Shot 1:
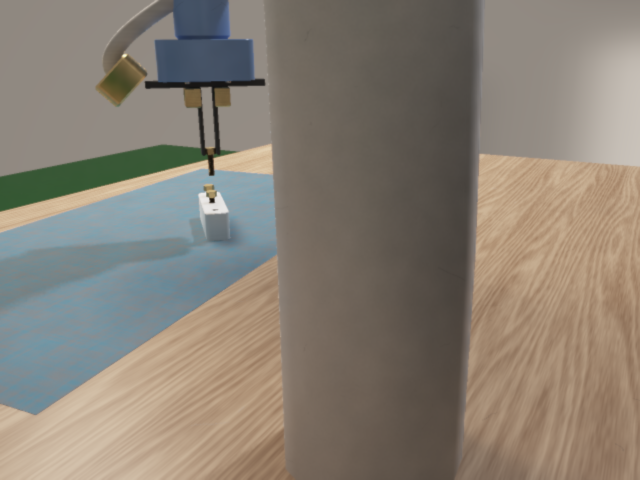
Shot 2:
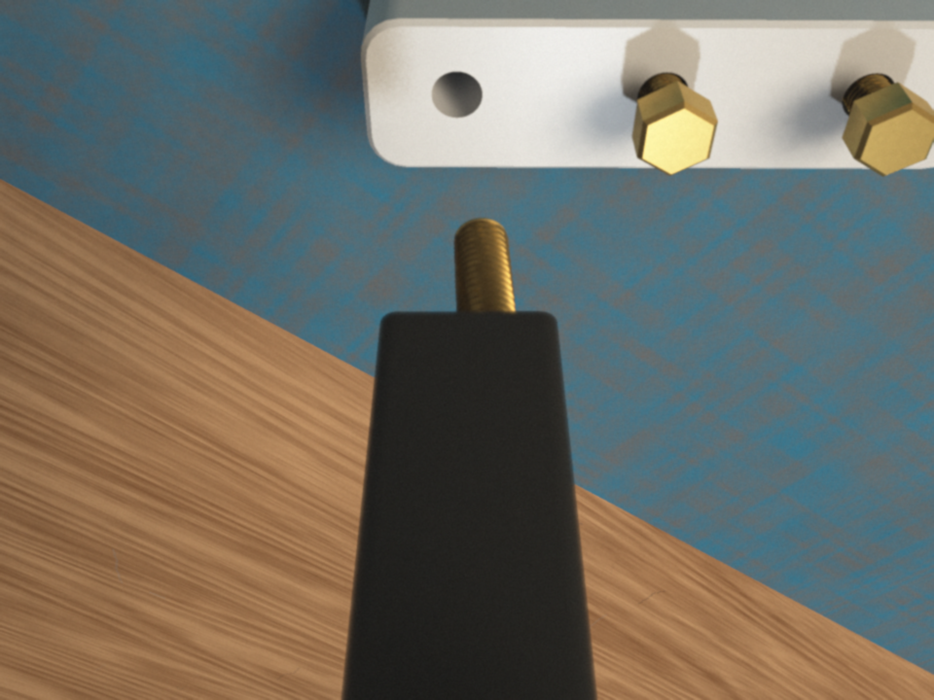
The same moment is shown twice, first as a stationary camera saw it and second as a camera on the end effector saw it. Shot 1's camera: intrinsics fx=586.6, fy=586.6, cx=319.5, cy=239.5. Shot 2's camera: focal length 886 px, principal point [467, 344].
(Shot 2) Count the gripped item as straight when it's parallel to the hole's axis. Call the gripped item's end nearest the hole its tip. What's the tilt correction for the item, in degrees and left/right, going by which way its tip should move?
2° right
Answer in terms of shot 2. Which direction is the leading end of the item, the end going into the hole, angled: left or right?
left
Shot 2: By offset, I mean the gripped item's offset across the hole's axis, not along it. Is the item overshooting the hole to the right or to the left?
right
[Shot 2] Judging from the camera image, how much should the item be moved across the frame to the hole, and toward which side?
3 mm toward the left
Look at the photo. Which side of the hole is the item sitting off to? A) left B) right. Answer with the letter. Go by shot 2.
B
